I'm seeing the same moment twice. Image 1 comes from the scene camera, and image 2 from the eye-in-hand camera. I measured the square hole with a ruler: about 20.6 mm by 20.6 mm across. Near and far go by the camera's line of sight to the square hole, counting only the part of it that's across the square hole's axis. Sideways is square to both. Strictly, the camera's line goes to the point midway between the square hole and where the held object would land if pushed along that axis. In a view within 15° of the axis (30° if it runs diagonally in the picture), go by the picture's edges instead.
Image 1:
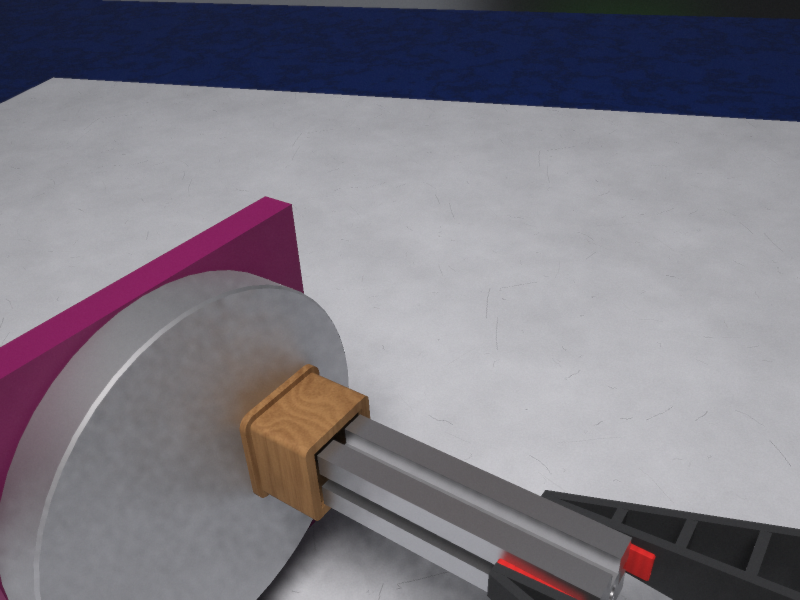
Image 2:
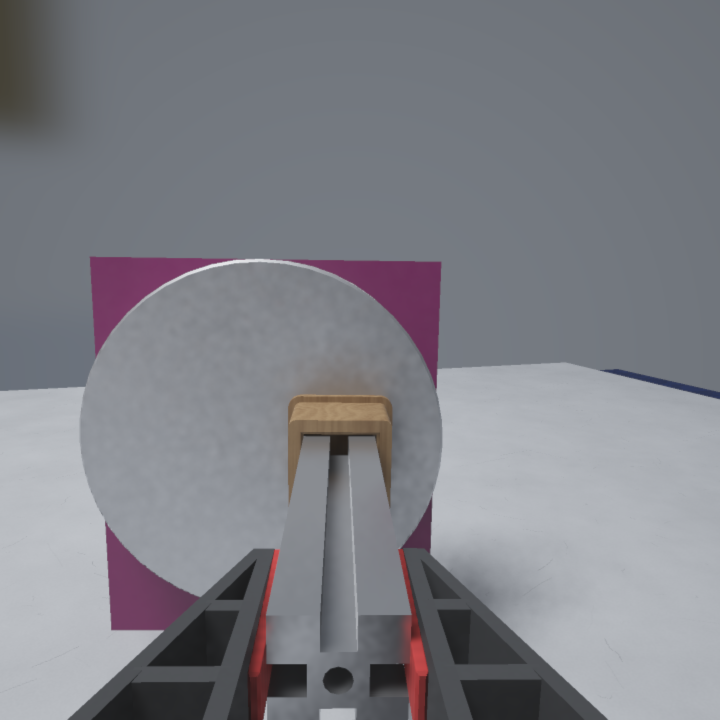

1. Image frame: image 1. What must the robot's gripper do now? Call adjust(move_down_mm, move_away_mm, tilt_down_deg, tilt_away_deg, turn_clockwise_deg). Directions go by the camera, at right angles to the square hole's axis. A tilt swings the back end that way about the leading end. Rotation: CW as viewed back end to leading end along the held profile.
adjust(-0.2, 0.1, 0, 0, 0)
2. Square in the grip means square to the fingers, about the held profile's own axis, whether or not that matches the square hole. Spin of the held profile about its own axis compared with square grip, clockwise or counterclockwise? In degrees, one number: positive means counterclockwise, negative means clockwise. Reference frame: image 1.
-0.3
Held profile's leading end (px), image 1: (342, 458)
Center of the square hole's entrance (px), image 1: (342, 458)
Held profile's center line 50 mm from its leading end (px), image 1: (490, 532)
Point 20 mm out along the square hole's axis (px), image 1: (397, 485)
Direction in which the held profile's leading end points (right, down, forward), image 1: [-0.82, -0.29, 0.49]
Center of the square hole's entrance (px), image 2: (339, 470)
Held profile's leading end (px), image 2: (338, 470)
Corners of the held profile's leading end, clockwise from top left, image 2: (303, 436), (374, 436), (373, 503), (303, 503)
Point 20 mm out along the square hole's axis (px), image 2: (339, 498)
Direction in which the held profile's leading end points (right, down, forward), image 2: [-0.02, -0.16, 0.99]
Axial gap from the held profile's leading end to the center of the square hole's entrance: 0.2 mm
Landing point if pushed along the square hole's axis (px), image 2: (338, 470)
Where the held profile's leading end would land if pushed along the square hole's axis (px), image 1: (341, 458)
